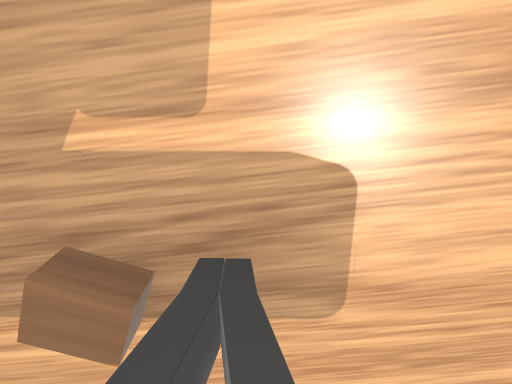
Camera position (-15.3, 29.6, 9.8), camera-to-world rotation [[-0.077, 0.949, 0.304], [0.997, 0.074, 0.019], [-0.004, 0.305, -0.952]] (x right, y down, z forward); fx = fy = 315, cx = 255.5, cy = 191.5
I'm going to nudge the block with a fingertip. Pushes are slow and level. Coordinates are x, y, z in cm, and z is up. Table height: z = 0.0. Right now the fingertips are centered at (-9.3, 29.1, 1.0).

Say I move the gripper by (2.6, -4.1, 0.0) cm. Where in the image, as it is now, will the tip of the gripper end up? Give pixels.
(105, 340)

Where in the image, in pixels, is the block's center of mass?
(90, 304)

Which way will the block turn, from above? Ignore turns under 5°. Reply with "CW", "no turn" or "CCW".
CW
